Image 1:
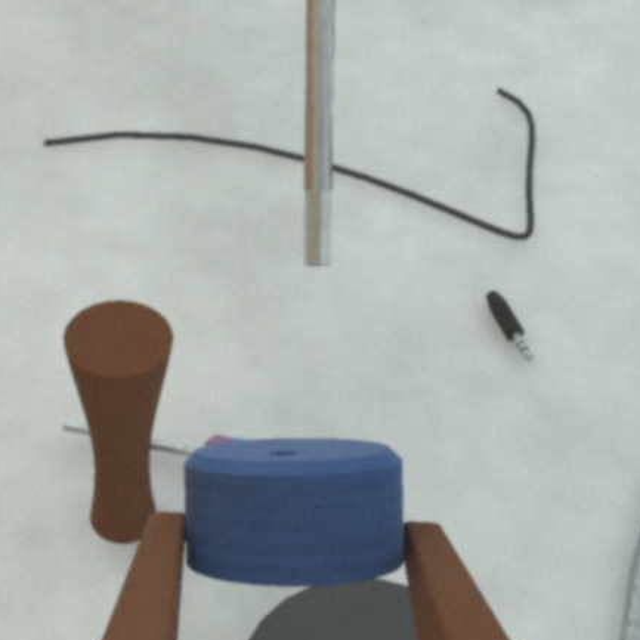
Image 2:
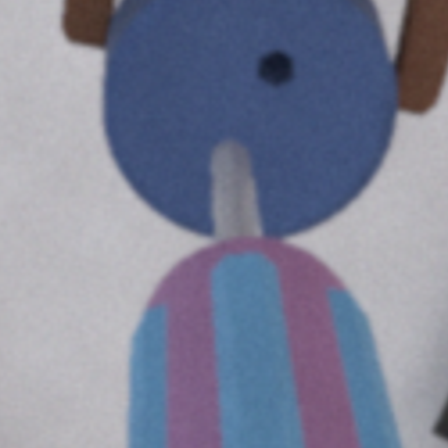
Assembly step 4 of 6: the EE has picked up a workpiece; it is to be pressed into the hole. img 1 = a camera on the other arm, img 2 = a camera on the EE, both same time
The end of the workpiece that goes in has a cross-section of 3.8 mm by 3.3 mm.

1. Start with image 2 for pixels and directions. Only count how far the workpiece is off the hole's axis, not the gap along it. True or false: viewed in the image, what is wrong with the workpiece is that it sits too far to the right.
False
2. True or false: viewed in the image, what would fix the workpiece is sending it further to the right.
True
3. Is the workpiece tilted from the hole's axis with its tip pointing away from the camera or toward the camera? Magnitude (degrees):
away, 7 degrees
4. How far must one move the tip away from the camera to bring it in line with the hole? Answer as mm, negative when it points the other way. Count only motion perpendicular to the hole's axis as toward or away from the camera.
0.6
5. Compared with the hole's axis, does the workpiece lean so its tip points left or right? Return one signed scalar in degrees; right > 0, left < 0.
-1
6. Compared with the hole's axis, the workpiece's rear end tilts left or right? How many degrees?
right, 1 degree
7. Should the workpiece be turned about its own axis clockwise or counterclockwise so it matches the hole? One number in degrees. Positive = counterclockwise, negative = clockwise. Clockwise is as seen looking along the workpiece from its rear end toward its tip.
-2
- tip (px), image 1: (317, 265)
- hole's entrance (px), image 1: (282, 453)
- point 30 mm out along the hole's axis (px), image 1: (277, 232)
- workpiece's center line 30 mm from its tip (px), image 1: (320, 34)
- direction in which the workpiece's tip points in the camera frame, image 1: [0.01, 0.98, 0.19]
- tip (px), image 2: (229, 158)
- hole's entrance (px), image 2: (276, 68)
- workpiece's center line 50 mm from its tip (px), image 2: (248, 324)
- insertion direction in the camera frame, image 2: [0.02, -0.40, 0.92]
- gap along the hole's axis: 25.5 mm
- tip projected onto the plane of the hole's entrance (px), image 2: (224, 68)
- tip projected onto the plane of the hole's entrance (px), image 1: (320, 451)
